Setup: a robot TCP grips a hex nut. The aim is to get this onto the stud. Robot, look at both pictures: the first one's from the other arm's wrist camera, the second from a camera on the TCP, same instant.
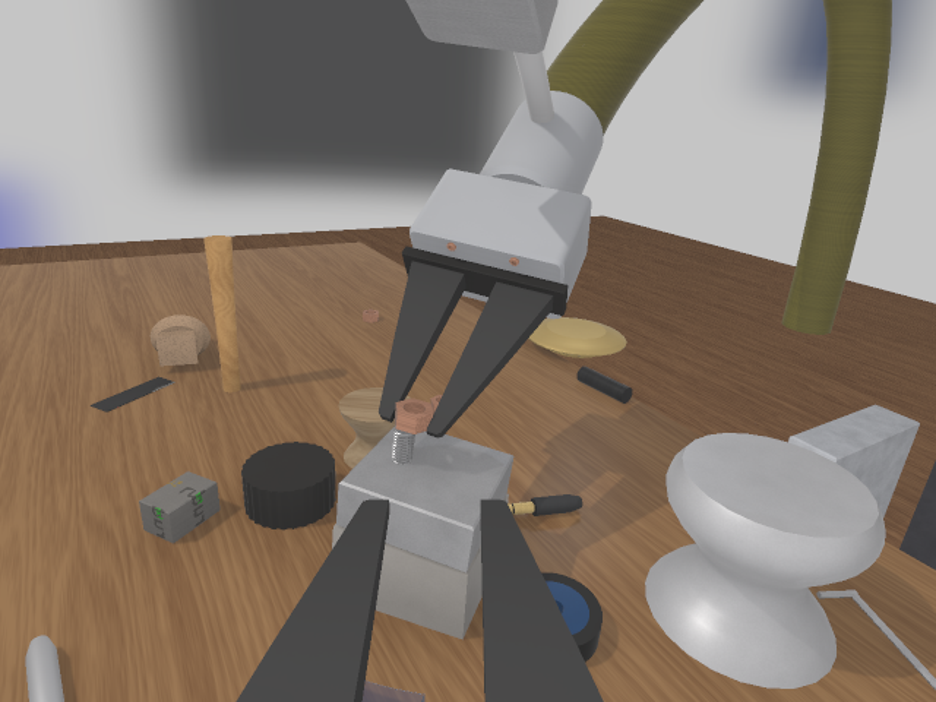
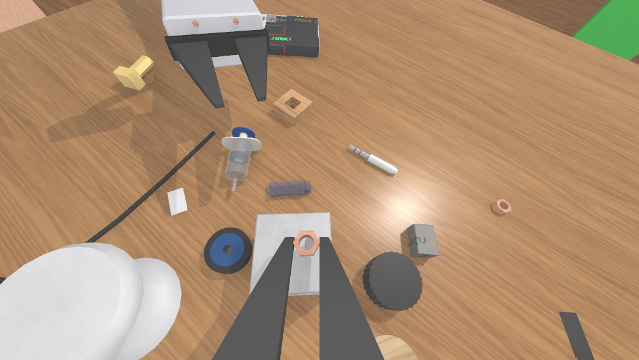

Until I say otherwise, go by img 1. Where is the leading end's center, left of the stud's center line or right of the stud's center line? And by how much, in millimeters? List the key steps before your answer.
Leading end at [412, 424], stud at [405, 429]
Gap along the axis ≈ 2.8 mm
Pushed straight on, it lands at [412, 429]
Its miss has a component of 6.9 px right
Scale that way ≈ 2.2 px/mm
Offset = 6.9 / 2.2 = 3.1 mm
Answer: right, 3.1 mm
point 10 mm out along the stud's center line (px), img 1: [407, 410]
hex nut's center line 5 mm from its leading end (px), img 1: [413, 414]
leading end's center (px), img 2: [306, 244]
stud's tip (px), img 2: [311, 243]
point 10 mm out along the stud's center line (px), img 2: [310, 240]
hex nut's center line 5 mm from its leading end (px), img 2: [306, 243]
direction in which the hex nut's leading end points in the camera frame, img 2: [-0.01, 0.45, 0.89]
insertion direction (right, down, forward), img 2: [0.00, 0.46, 0.89]
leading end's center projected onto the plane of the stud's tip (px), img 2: [307, 245]
